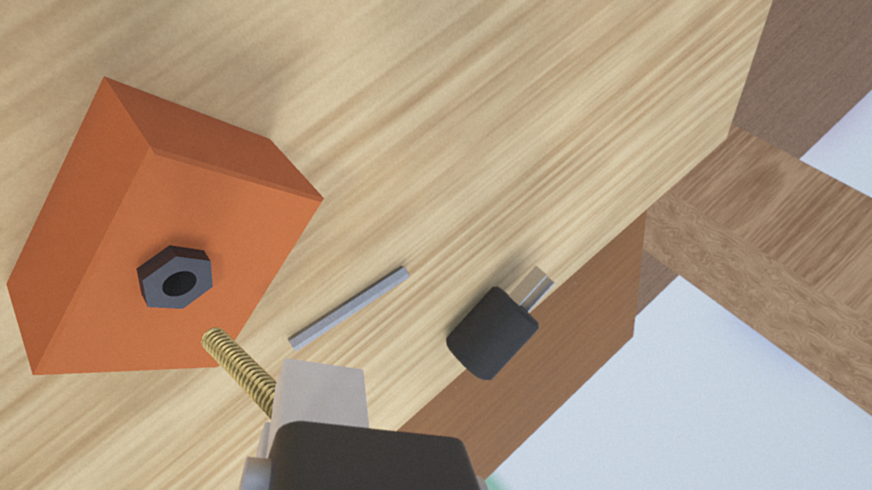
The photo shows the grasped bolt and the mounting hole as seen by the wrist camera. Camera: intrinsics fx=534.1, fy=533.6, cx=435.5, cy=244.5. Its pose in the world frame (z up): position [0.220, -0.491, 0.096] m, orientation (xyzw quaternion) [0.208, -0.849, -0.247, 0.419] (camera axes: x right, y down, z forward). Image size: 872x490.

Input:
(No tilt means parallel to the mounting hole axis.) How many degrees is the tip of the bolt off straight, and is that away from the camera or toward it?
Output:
13°, away from the camera

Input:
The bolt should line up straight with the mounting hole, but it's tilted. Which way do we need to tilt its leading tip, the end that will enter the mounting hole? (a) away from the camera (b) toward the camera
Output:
b

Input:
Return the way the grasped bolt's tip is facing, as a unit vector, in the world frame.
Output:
[-0.06, 0.27, -0.96]

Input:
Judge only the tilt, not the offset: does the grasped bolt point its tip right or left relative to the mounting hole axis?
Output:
Left

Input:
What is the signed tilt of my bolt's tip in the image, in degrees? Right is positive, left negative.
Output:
-9°

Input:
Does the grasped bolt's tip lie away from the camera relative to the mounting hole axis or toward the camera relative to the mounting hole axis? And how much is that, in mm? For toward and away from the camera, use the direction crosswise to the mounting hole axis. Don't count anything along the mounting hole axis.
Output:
2.0 mm away

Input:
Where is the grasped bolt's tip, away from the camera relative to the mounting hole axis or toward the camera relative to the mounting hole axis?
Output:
Away

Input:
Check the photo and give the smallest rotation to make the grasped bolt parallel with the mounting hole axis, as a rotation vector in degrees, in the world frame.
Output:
[-16, -3, 0]

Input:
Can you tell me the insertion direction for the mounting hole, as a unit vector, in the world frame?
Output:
[0.00, 0.00, -1.00]

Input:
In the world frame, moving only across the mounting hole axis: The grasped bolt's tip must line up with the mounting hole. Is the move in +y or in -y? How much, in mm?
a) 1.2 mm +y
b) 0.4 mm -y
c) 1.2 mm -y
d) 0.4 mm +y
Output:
c

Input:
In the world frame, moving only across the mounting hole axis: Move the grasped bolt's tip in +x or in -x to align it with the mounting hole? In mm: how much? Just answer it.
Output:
1.6 mm +x

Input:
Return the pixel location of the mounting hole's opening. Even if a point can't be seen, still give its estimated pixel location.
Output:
(179, 283)

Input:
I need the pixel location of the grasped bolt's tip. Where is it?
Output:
(212, 337)

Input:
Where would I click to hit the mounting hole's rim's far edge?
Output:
(185, 293)

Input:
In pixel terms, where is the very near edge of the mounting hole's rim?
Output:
(173, 273)

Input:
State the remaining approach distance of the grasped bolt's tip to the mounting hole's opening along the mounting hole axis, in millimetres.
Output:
11.8 mm

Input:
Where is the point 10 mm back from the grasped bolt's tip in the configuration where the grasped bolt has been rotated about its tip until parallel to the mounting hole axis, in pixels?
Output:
(238, 383)

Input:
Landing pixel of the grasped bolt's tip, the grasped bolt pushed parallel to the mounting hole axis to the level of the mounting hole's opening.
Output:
(185, 290)

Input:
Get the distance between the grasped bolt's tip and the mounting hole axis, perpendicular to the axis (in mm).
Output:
2.0
